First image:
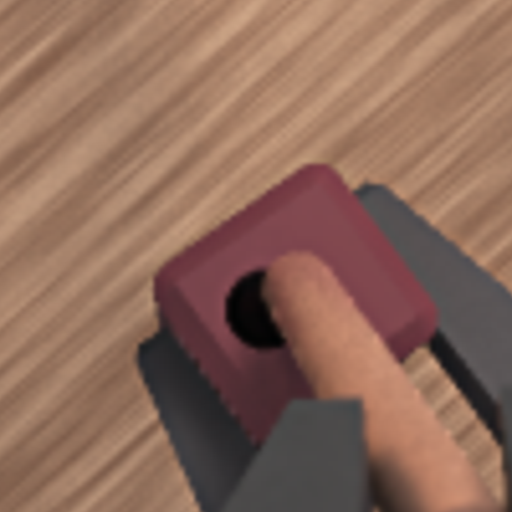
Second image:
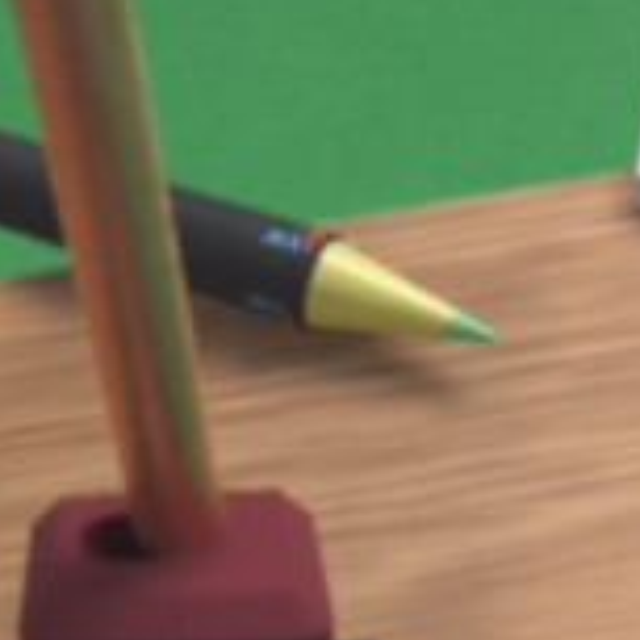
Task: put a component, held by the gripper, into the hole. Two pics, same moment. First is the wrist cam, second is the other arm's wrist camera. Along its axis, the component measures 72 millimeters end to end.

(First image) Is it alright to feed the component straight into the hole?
No. Swing the component's back end 5° to the left and 19° toward the top of the picture, pivoting on its tip. Shift the component 2.8 mm to the left and 1.8 mm toward the bottom of the picture. Then guide it straight in.
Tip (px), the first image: x=298, y=287
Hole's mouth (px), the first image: x=265, y=309
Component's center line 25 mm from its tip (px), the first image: x=340, y=354
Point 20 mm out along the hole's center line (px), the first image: x=273, y=280
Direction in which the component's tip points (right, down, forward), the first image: [-0.14, -0.13, 0.98]
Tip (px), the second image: x=180, y=520
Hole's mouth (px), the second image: x=131, y=535
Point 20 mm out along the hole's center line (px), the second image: x=116, y=257
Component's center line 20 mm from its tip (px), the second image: x=131, y=288
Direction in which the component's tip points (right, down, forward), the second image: [0.19, 0.75, 0.64]
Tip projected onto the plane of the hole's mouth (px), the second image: x=180, y=535
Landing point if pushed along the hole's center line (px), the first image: x=297, y=288
